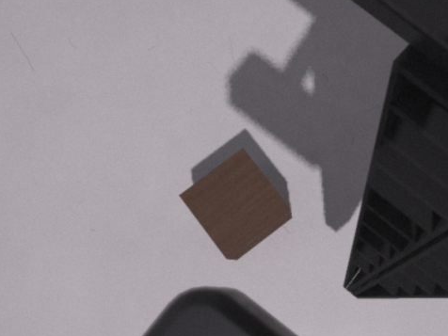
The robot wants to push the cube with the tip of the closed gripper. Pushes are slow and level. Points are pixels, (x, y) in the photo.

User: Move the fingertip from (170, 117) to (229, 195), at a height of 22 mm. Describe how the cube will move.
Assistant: It slides along with almost no turn.
